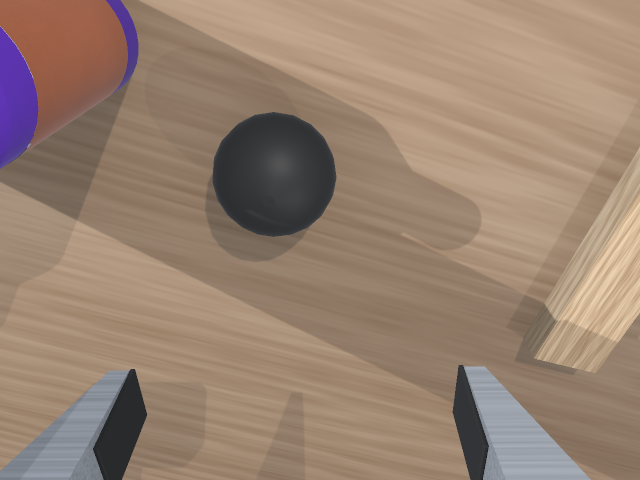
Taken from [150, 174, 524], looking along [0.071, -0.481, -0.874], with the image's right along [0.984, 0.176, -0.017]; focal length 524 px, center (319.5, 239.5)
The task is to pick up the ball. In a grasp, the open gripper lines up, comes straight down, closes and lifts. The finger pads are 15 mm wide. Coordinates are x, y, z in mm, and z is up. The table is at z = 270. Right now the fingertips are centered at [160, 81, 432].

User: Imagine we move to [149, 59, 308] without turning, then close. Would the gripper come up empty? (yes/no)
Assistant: yes

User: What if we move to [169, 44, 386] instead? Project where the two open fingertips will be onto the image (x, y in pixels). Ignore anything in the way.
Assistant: [208, 376] and [422, 373]

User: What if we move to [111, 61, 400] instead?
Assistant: [13, 341] and [257, 338]

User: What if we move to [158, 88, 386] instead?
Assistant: [184, 265] and [426, 261]

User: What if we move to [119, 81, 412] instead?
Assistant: [13, 314] and [291, 309]
